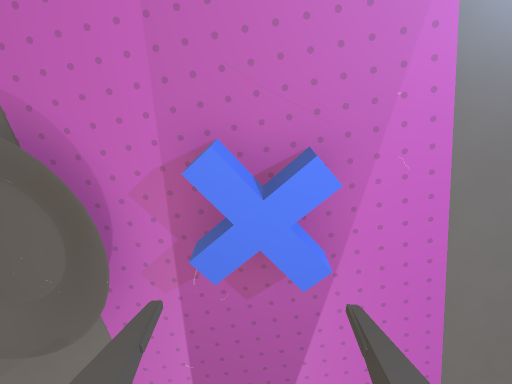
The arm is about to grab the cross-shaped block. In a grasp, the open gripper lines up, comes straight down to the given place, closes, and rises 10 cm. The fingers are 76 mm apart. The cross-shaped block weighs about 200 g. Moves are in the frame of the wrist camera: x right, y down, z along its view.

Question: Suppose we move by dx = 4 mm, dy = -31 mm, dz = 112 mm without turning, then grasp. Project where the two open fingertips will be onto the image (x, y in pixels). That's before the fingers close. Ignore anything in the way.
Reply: [212, 211] and [307, 213]

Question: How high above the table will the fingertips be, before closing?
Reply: 14 mm

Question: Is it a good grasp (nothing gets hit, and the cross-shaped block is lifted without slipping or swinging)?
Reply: Yes.
